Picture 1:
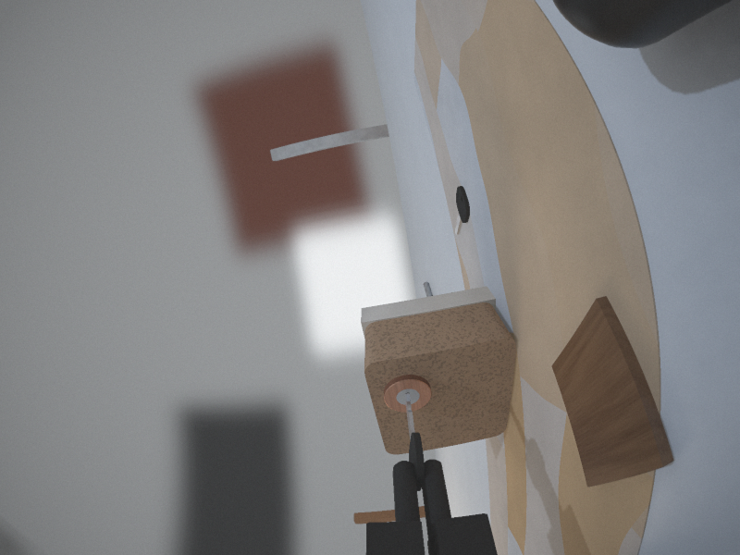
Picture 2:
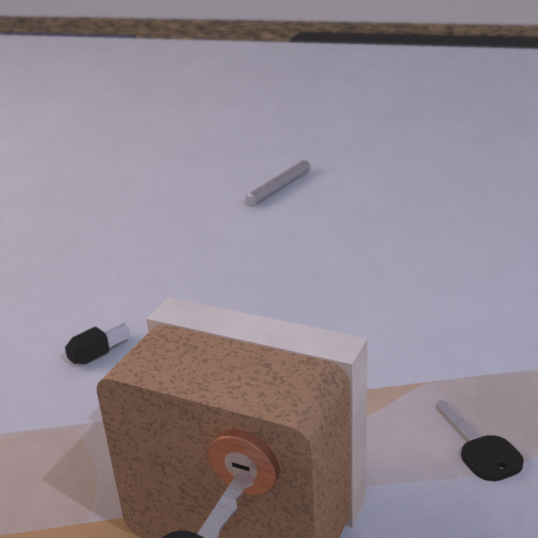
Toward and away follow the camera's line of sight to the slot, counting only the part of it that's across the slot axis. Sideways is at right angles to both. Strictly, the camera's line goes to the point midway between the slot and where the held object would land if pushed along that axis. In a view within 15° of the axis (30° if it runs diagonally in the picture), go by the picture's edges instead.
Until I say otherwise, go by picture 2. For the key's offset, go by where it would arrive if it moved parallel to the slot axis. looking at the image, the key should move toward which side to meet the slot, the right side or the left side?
the left side
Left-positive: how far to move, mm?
3.6 mm
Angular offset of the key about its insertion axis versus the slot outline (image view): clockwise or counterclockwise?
clockwise
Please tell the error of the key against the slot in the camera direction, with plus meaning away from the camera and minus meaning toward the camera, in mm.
-2.1 mm
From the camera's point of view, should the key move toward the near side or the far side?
Toward the far side.
